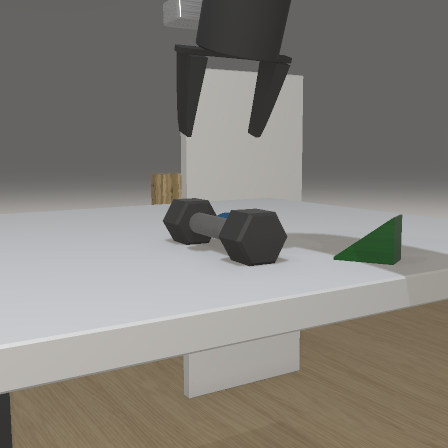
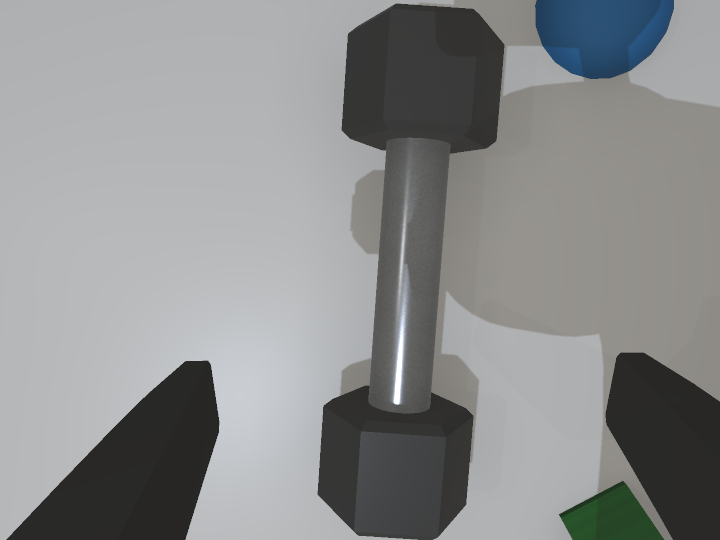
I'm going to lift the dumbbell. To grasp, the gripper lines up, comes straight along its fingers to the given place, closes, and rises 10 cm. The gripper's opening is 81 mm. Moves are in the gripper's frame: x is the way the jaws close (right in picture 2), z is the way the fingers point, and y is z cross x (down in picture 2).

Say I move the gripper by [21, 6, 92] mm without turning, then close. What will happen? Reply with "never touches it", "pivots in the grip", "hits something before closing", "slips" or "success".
slips
